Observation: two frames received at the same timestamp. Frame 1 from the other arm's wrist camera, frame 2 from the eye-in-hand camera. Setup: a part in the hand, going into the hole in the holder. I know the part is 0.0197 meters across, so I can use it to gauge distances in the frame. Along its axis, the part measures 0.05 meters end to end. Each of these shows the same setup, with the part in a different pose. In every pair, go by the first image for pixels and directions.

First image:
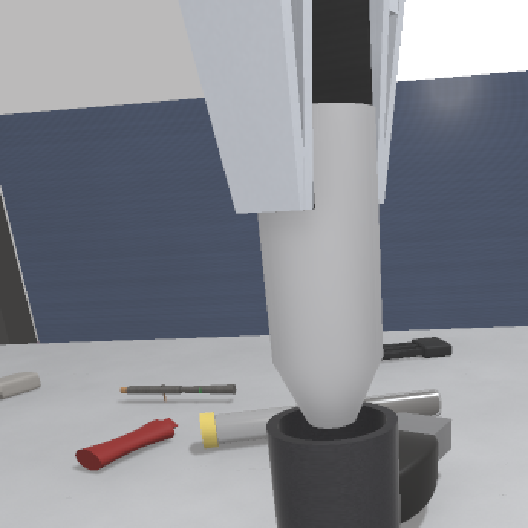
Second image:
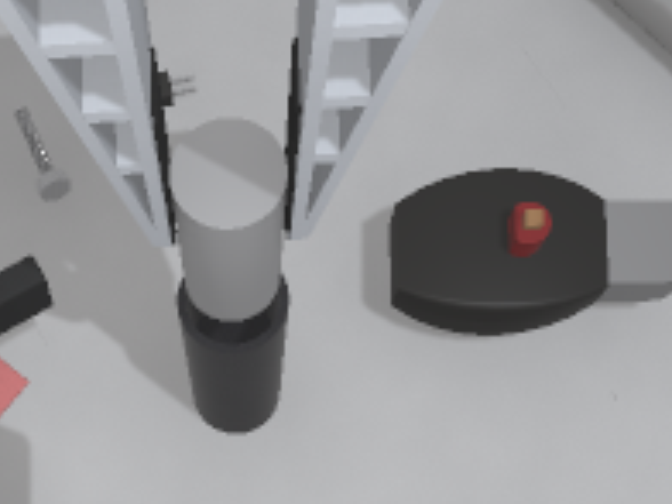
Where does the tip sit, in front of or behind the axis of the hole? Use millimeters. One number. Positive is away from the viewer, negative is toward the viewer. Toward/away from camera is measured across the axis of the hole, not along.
0.0
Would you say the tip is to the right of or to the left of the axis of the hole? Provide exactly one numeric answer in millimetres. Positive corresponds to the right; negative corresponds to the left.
0.0
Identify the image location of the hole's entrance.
[331, 420]
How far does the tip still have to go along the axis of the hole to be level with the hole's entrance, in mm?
0.2 mm

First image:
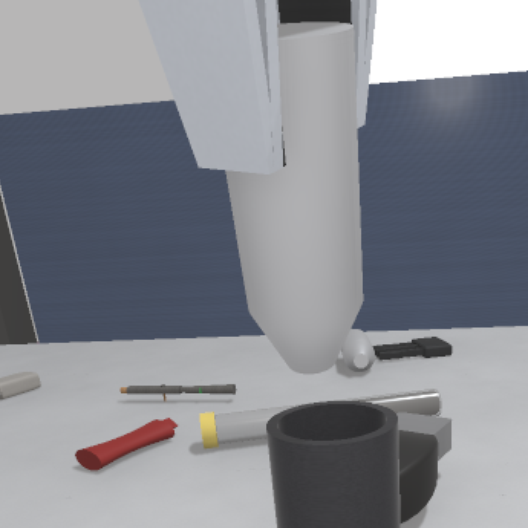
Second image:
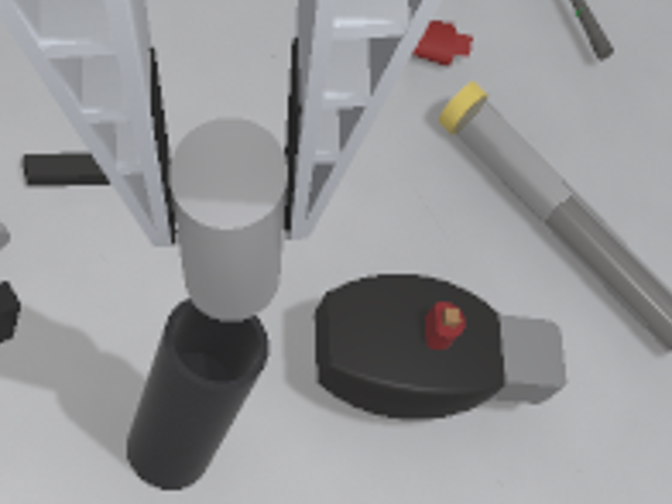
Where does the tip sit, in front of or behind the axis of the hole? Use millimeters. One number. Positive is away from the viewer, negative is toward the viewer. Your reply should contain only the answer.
3.3
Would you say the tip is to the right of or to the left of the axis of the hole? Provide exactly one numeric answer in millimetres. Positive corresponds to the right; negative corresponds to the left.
-2.9
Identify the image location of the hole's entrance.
[331, 420]
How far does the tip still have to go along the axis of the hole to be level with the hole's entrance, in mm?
10.7 mm

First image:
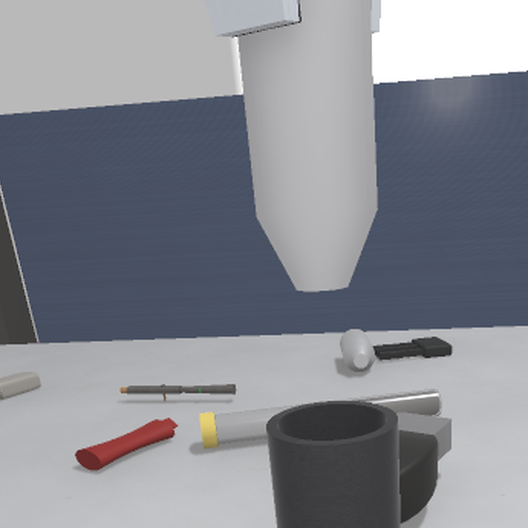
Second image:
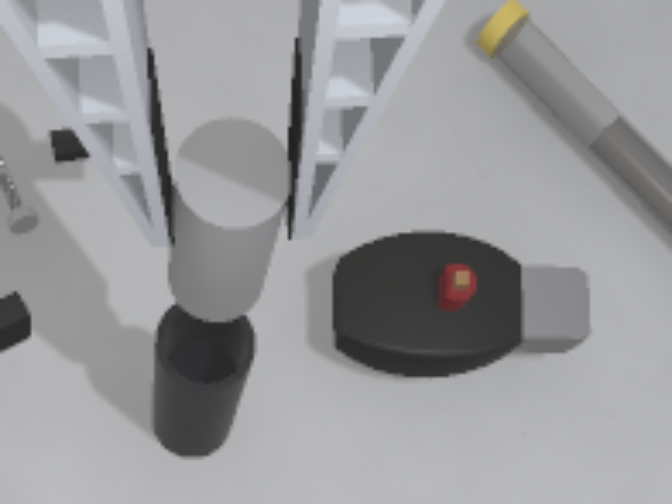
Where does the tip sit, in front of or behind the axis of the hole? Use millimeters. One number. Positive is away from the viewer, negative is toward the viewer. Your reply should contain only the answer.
-0.3
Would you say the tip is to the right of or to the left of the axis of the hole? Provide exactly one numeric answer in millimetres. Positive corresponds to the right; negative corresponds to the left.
-0.1
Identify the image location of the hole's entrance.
[331, 420]
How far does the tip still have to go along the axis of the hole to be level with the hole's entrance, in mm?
24.1 mm
